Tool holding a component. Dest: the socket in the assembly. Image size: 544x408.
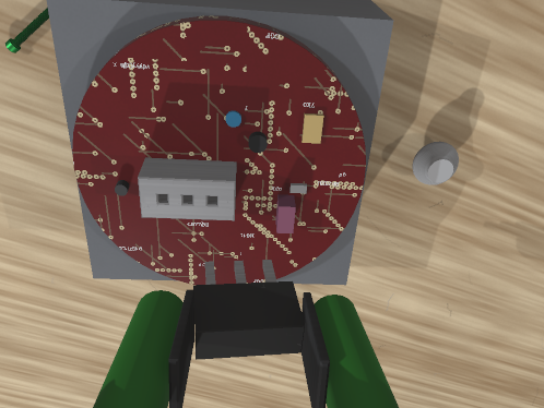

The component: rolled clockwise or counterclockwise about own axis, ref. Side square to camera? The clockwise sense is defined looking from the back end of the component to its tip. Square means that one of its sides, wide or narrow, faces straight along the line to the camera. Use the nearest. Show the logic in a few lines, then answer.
Across its tip, its midline runs from (205, 265) to (271, 262)
Square to the camera, that would run from (205, 269) to (271, 259)
So it's rolled about 8° clockwise
So: Clockwise
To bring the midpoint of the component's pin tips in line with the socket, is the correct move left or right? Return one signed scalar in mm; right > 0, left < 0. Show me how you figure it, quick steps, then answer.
Tip at (238, 264), socket at (187, 200)
Gap along the axis ≈ 33.3 mm
Pushed straight in, it lands at (240, 205)
Its miss has a component of 53.0 px right
Scale that way ≈ 3.08 px/mm
Offset = 53.0 / 3.08 = 17.2 mm
So: -17.2
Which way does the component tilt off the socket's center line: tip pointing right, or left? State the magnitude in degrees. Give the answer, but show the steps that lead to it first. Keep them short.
Tip at (238, 264)
30 mm back along its center line: (249, 339)
If it were straight, that would be at (236, 339)
The difference has a component of 13.7 px right
At about 4.31 px/mm, that's 13.7 / 4.31 = 3.2 mm
Its back end leans asin(3.2 / 30) = 6° that way, so its tip points left
So: 6 deg left
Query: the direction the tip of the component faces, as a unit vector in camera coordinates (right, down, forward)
[-0.16, -0.57, 0.81]
